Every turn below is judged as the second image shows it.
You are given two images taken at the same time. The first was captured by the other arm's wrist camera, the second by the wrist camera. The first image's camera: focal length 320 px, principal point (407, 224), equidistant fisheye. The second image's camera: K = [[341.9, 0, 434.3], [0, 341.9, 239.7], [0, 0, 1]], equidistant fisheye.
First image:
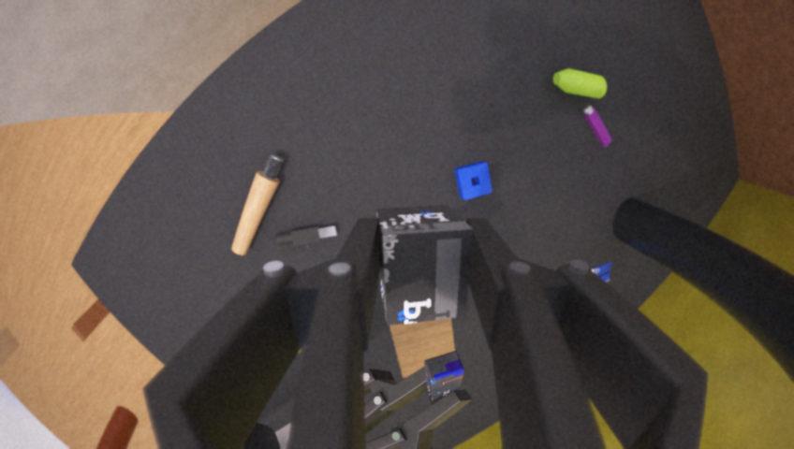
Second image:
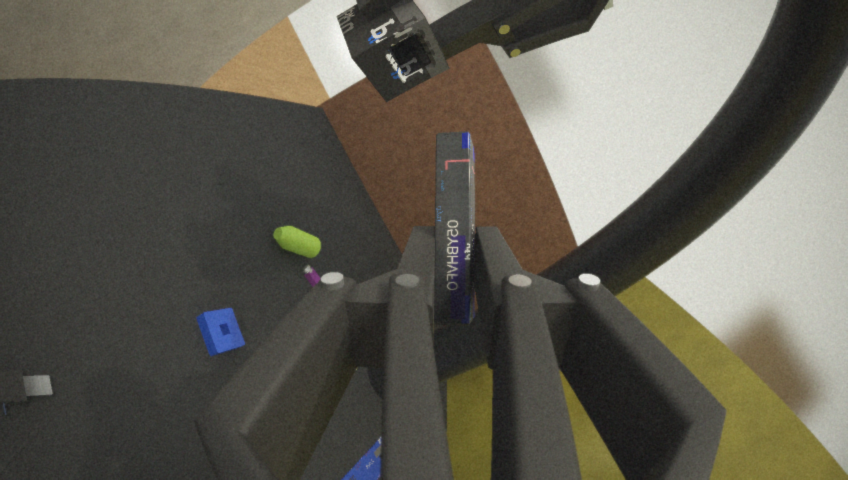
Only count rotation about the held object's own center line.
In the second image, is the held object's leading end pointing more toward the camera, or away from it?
away
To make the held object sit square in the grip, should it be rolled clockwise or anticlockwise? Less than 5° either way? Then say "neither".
clockwise
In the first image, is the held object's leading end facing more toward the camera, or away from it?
toward
